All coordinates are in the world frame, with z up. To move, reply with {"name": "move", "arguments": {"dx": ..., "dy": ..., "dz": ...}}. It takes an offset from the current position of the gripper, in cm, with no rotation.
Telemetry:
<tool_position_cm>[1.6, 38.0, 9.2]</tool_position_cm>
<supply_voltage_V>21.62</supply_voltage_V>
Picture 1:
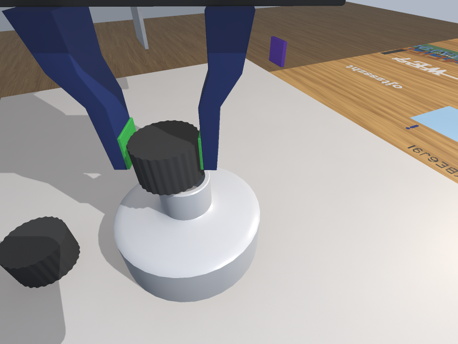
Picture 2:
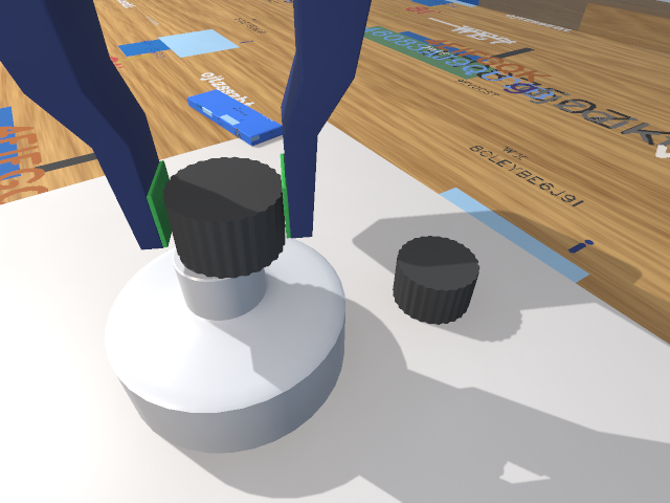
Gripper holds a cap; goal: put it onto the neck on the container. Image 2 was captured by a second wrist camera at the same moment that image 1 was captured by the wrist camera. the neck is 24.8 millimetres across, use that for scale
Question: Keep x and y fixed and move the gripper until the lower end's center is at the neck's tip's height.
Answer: {"name": "move", "arguments": {"dx": 0.0, "dy": 0.0, "dz": -0.3}}
